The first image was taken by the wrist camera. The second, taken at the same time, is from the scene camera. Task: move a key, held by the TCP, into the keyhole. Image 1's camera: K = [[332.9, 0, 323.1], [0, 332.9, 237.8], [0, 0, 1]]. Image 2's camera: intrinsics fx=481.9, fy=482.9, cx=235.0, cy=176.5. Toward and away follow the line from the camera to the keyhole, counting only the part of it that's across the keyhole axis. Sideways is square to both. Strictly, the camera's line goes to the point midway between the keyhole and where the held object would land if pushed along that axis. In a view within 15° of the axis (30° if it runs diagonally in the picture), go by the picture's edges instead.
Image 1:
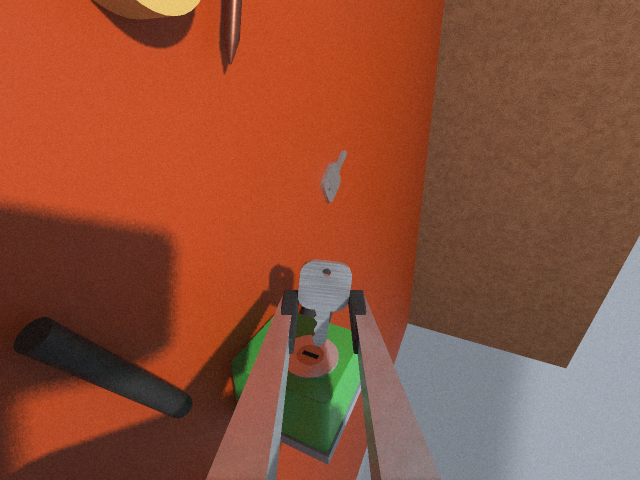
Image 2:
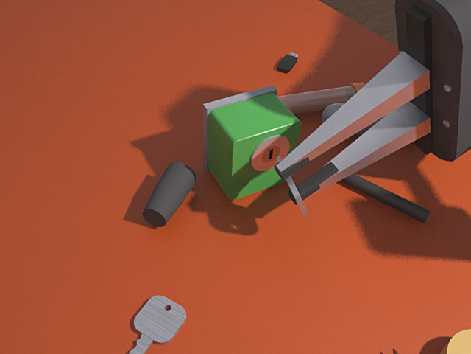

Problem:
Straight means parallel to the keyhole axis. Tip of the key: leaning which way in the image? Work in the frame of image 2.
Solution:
Right

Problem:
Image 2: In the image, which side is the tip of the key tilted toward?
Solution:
Right

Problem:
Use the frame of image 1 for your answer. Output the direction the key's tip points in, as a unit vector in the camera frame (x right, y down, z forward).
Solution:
[-0.12, 0.96, 0.26]

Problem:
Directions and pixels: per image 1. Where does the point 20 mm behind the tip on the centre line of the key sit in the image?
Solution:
(321, 309)

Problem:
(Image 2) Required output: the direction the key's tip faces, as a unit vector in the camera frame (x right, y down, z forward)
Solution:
[-0.26, -0.68, 0.68]

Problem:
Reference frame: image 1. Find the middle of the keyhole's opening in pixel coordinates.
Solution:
(310, 354)

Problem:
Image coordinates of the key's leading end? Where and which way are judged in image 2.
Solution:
(278, 157)

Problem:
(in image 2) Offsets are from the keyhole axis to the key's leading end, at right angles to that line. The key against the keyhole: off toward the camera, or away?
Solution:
toward the camera

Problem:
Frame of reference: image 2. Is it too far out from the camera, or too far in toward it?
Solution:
Too far in toward the camera, 3.4 mm.

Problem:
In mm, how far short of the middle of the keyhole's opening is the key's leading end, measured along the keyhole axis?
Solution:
8.4 mm

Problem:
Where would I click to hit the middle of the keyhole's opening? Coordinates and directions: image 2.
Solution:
(270, 154)

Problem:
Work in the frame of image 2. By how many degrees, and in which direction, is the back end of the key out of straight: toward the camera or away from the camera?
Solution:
8°, toward the camera

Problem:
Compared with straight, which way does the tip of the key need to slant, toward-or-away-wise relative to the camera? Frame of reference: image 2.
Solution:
Toward the camera

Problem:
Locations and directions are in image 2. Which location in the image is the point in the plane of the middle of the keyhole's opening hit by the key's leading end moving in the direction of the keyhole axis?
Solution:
(271, 149)

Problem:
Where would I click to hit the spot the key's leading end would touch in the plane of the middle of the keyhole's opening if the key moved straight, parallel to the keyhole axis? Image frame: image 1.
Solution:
(317, 357)

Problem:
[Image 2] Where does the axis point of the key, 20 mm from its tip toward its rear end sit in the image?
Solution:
(288, 178)

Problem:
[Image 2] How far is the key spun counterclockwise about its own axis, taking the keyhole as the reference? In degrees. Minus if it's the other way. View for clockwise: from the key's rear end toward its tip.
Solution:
25

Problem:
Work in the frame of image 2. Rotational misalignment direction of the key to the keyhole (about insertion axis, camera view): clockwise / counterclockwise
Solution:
counterclockwise

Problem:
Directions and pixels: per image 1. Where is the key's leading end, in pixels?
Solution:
(317, 345)

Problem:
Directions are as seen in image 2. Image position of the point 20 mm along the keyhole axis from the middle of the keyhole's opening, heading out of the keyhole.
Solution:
(286, 173)

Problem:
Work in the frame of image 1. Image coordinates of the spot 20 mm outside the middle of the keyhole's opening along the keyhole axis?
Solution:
(309, 324)

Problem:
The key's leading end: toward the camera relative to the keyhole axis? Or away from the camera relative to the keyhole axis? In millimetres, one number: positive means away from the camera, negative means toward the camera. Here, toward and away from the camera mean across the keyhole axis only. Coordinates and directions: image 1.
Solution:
-2.0

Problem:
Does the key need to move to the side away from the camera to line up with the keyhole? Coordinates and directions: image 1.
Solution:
Yes
